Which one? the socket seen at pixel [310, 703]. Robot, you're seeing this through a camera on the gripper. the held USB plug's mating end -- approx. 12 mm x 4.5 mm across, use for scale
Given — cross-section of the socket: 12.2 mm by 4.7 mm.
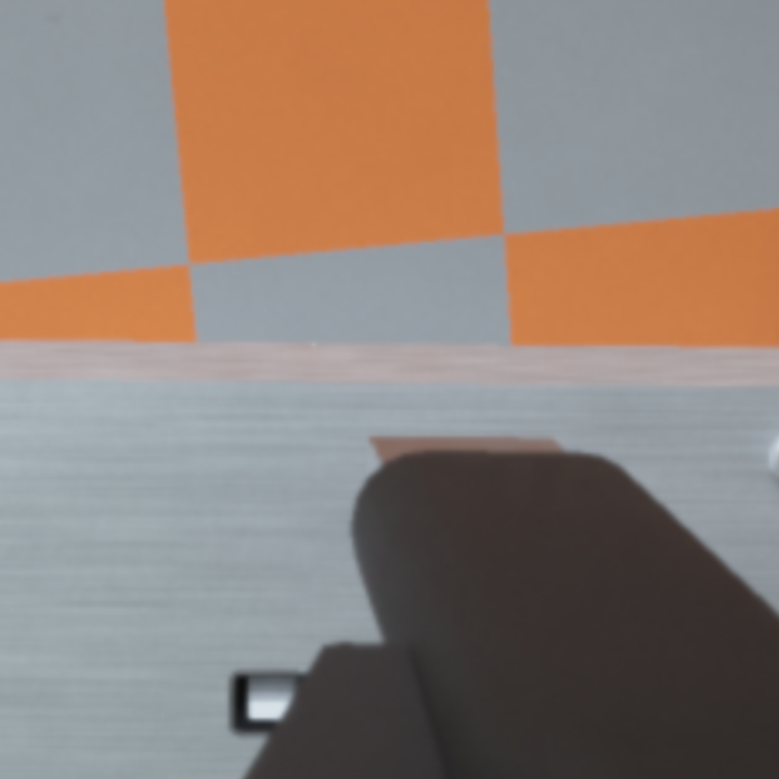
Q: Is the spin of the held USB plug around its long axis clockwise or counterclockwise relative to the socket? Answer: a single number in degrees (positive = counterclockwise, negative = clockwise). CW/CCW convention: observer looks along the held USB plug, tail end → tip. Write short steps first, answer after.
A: Across its tip, its midline runs from (366, 469) to (553, 470)
Matched to the socket, that would run from (366, 469) to (553, 470)
So it's rolled about 0°
So: 0
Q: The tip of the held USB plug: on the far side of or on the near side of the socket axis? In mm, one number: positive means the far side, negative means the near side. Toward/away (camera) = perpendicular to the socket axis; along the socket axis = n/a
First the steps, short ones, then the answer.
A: Tip at (460, 470), socket at (310, 703)
Gap along the axis ≈ 19.8 mm
Pushed straight in, it lands at (416, 404)
Its miss has a component of 249.3 px to the near side
Scale that way ≈ 12.31 px/mm
Offset = 249.3 / 12.31 = 20.3 mm
So: -20.3
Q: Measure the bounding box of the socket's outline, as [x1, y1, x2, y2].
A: [233, 674, 388, 732]
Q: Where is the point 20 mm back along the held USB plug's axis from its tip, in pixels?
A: (527, 571)
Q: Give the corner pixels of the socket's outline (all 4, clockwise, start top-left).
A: (234, 674), (388, 676), (386, 732), (233, 731)
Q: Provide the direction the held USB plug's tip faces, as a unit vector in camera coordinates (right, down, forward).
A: [0.01, -0.16, 0.99]
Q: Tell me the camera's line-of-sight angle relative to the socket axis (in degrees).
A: 23
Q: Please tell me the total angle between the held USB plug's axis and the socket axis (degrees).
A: 0
